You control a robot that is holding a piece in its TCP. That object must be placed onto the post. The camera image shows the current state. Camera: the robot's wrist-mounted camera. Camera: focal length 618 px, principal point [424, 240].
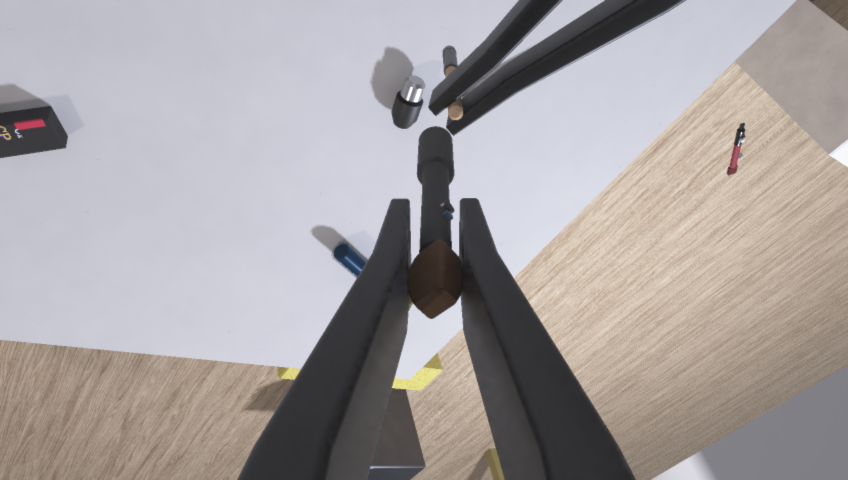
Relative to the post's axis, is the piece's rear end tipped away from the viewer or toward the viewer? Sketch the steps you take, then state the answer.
Leading end at [435, 141]
50 mm back along its center line: [435, 217]
If it were straight, that would be at [435, 204]
The difference has a component of 13.3 px away from the viewer
At about 3.38 px/mm, that's 13.3 / 3.38 = 3.9 mm
Its rear end leans asin(3.9 / 50) = 4° that way, so its leading end points toward the viewer
So: away
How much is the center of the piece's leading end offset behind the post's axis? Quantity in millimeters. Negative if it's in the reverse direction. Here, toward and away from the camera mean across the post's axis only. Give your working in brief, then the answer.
Leading end at [435, 141], post at [455, 113]
Gap along the axis ≈ 27.8 mm
Pushed straight on, it lands at [435, 117]
Its miss has a component of 2.1 px away from the viewer
Scale that way ≈ 2.59 px/mm
Offset = 2.1 / 2.59 = 0.8 mm
So: +0.8
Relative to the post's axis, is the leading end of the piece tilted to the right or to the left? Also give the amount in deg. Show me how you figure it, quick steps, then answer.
Leading end at [435, 141]
50 mm back along its center line: [435, 217]
If it were straight, that would be at [435, 204]
The difference has a component of 1.1 px to the left
At about 3.74 px/mm, that's 1.1 / 3.74 = 0.3 mm
Its rear end leans asin(0.3 / 50) = 0° that way
So: 0°
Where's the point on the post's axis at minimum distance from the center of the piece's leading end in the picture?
[458, 138]
